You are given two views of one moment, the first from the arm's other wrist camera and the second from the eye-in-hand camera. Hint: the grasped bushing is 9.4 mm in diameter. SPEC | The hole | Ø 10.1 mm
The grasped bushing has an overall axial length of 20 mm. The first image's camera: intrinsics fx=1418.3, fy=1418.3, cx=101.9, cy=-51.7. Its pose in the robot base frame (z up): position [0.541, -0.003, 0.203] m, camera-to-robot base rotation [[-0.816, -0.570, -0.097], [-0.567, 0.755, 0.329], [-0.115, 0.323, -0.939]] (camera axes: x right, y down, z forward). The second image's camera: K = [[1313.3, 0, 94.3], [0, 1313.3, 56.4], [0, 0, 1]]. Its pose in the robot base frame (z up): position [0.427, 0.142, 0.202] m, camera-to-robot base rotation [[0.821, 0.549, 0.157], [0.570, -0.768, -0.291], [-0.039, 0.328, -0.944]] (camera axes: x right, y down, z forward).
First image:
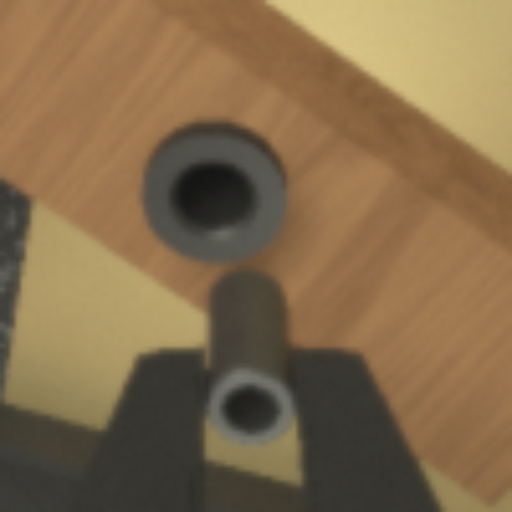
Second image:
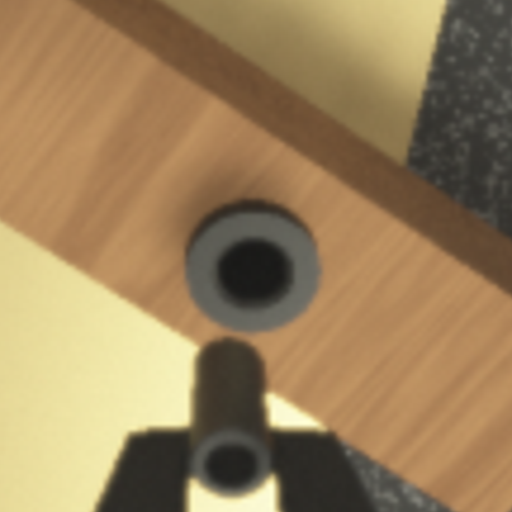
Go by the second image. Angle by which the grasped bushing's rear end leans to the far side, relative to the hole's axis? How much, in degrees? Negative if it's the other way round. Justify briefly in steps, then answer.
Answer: If it were straight, the grasped bushing would be seen about 33° from end-on
It's seen about 32° from end-on
Its rear end leans 33 - 32 = 1° to the near side, so its tip points to the far side
=> -1
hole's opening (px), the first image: (213, 200)
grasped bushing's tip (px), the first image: (247, 303)
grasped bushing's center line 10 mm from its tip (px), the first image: (248, 354)
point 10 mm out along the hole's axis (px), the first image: (210, 238)
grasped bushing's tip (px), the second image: (228, 369)
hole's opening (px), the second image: (253, 274)
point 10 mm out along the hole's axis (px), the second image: (258, 309)
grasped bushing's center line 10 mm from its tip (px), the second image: (229, 416)
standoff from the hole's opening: 24.6 mm
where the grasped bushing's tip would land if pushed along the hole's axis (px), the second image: (218, 274)
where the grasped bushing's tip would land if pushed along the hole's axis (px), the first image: (250, 200)
